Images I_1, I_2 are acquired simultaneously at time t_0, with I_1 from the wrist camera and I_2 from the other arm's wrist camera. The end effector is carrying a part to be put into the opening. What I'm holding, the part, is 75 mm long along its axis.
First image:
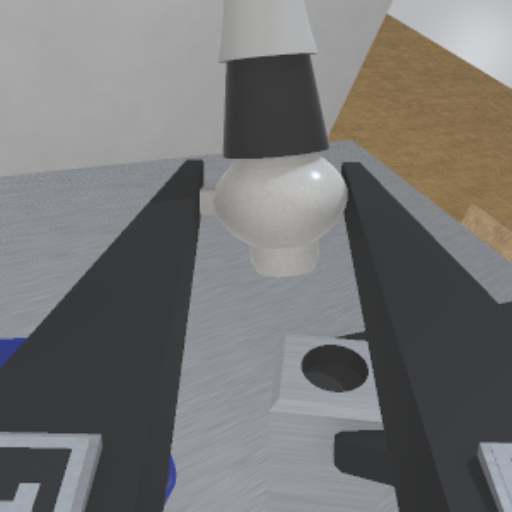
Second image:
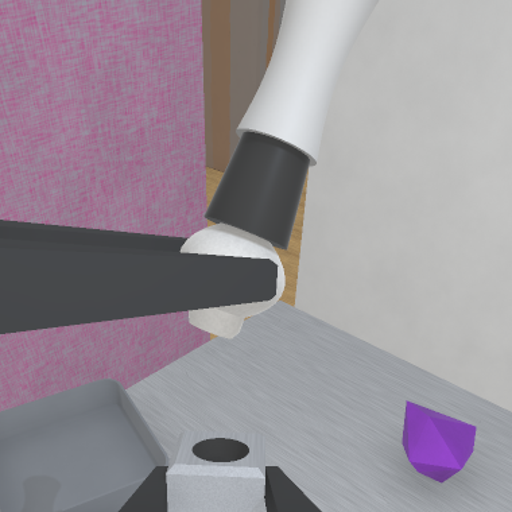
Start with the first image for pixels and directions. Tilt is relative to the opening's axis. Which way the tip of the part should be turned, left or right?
It should be turned to the left.

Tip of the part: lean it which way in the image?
Left

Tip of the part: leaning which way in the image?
Right

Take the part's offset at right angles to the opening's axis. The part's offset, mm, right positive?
-12 mm

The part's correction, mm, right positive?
12 mm

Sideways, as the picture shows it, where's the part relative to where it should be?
Too far left

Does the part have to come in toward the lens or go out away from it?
out

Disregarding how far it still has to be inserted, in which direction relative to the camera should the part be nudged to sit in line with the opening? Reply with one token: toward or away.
away

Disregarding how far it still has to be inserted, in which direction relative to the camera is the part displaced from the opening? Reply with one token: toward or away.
toward

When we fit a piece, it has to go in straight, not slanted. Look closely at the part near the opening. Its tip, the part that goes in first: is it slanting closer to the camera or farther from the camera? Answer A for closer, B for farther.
A
